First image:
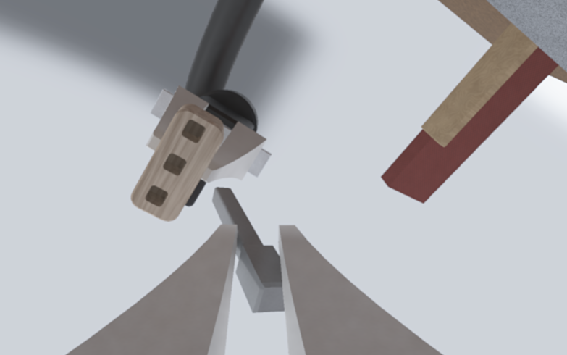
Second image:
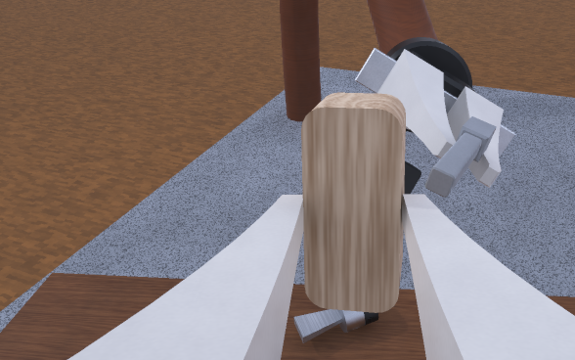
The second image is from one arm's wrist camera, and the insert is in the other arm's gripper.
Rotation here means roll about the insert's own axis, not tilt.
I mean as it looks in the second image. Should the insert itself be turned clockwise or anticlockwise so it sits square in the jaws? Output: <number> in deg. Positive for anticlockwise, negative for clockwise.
-14
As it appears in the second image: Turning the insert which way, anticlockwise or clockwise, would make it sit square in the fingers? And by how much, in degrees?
14 degrees clockwise
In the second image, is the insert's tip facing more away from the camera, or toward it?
toward
